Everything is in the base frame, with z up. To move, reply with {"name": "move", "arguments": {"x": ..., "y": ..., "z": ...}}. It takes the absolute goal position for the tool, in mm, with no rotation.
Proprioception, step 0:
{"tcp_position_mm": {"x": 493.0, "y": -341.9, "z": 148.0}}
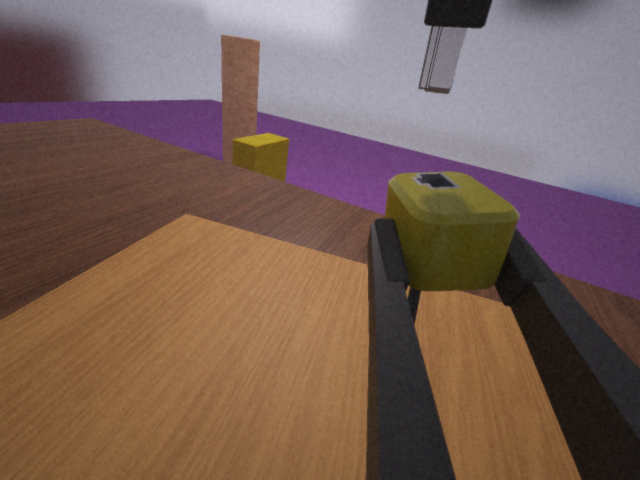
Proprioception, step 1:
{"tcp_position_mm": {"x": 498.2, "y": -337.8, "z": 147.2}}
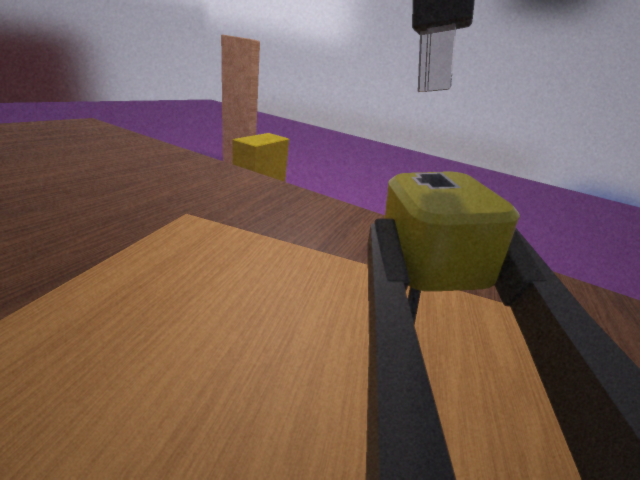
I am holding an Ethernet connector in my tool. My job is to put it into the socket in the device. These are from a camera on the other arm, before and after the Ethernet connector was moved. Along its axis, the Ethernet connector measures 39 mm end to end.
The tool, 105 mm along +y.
{"name": "move", "arguments": {"x": 498.2, "y": -232.8, "z": 147.2}}
